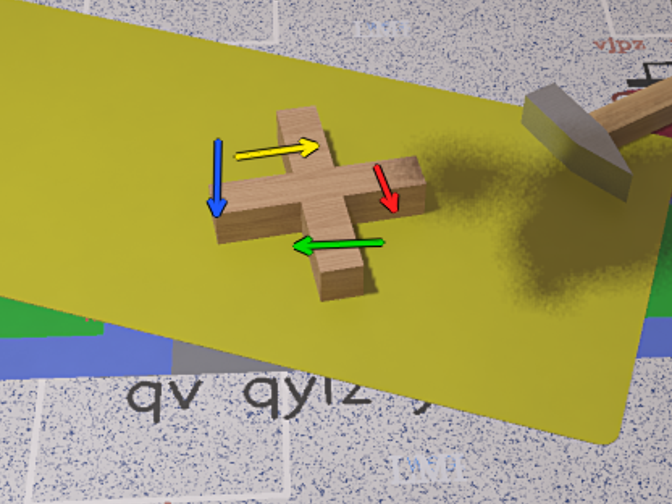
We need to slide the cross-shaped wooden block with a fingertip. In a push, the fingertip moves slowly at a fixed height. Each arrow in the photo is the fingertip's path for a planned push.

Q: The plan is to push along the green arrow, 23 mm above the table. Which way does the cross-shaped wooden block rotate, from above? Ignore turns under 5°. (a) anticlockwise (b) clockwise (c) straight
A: b
